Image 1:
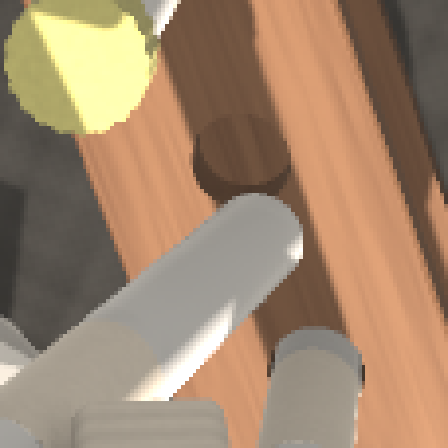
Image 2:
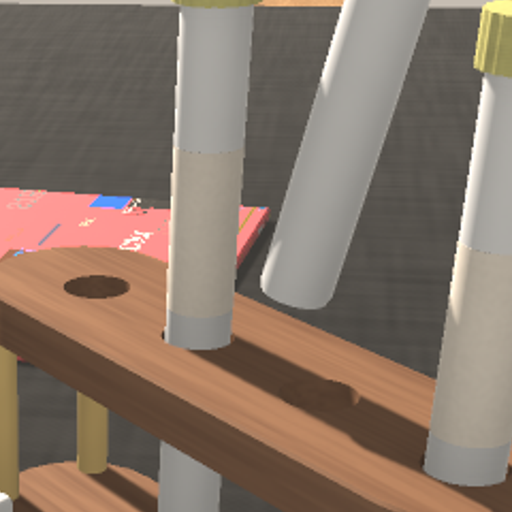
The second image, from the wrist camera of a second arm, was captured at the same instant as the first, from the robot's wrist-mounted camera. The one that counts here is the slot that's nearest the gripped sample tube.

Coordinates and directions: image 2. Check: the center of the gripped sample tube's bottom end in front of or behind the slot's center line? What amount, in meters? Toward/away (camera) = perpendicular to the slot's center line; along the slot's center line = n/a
0.0020 m behind
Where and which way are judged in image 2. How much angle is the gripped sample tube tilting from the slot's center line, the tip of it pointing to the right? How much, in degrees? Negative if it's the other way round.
-11.7
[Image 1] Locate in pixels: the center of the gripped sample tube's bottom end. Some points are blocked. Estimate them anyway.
(260, 236)
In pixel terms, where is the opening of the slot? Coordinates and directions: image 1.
(240, 161)
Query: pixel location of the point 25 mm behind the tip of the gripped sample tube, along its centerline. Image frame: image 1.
(176, 313)
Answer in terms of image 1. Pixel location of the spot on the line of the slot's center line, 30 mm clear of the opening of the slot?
(207, 269)
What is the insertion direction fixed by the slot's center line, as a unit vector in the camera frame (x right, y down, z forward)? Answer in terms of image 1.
[0.21, -0.32, 0.92]
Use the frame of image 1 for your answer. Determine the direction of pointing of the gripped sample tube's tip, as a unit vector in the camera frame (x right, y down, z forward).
[0.39, -0.23, 0.89]
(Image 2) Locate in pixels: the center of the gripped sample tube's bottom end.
(293, 295)
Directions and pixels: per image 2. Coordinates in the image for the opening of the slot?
(318, 394)
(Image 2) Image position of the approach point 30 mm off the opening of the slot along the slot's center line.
(345, 142)
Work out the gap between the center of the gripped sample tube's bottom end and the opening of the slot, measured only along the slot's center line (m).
0.0116
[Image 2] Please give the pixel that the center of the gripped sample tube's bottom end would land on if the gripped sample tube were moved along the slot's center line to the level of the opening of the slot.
(285, 385)
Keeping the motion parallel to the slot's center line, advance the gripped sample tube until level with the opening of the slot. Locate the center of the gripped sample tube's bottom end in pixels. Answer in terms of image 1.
(269, 196)
